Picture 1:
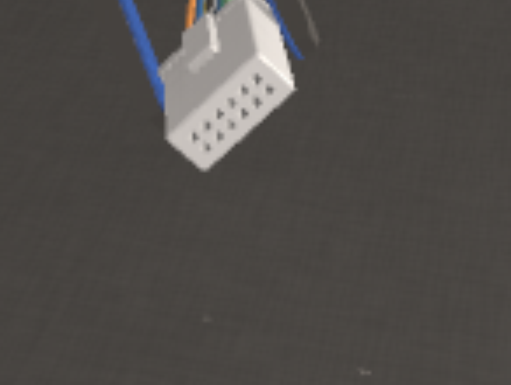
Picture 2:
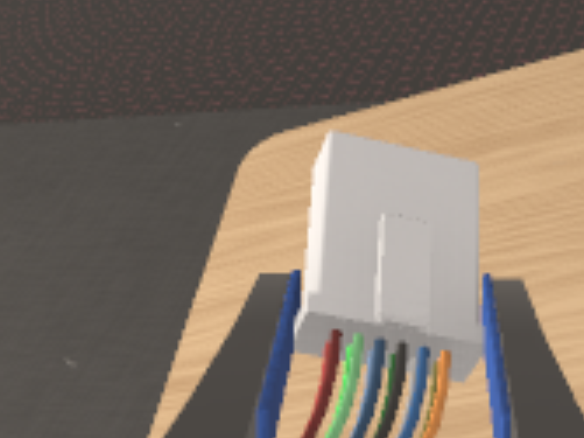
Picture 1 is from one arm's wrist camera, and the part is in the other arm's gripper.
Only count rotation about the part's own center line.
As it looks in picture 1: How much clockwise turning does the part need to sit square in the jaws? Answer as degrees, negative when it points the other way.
17
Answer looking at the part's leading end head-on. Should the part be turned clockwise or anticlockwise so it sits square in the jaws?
Clockwise
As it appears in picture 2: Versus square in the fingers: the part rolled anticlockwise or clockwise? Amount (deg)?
Clockwise, 17 deg
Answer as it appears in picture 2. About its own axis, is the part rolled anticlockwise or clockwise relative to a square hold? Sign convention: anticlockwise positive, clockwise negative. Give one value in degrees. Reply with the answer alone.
-17
